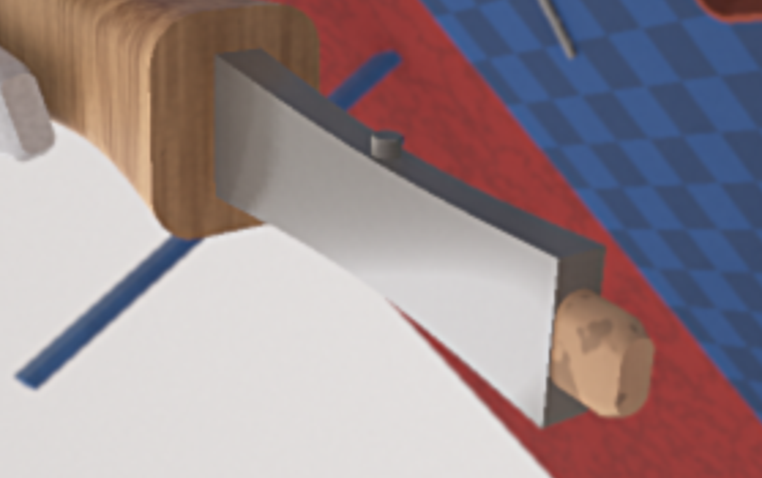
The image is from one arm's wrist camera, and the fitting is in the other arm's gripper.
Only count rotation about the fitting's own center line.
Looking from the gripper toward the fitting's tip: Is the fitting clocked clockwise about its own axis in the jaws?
no
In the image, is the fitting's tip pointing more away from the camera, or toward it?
toward
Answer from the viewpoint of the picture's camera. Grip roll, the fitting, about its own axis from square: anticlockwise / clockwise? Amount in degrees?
clockwise, 15°
